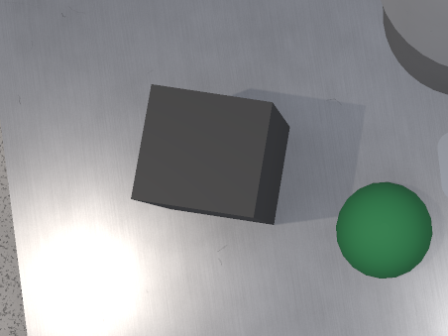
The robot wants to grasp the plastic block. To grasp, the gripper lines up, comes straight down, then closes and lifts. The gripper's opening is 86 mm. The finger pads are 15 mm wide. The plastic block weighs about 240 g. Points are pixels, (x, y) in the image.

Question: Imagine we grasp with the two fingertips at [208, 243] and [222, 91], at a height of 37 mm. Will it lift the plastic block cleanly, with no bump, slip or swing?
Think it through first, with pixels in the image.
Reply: Way in: clear.
The fingers overlap it by 30 mm from their tips.
Width at the pads: 61 mm
Once gripped, the pads press on it head-on.
Weight: about 240 g
Center of mass: [217, 159], 2 mm horizontally from the middle of where it's gripped
The pads can hold that.
Answer: Yes
